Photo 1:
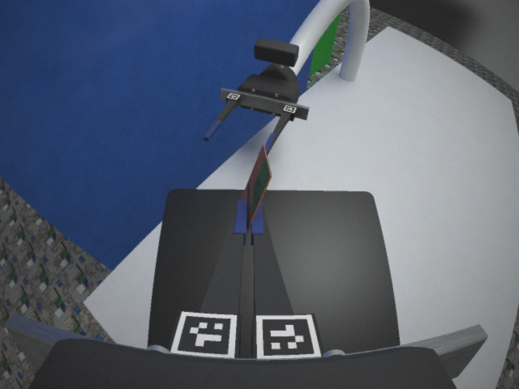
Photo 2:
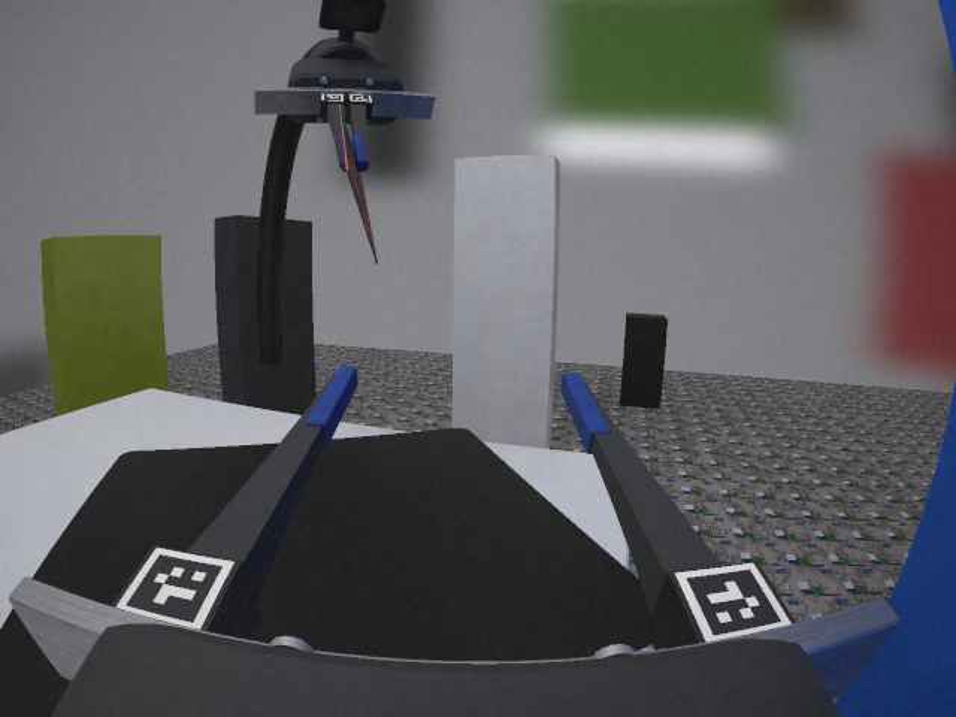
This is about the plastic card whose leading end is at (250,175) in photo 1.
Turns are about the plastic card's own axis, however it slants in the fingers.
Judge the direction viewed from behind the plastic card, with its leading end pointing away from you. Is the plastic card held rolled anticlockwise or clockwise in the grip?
clockwise

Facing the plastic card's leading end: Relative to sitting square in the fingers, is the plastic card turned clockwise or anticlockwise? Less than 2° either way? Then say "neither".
anticlockwise

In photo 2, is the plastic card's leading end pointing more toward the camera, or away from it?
toward

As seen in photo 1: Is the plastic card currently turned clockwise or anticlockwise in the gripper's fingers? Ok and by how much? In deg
20° clockwise
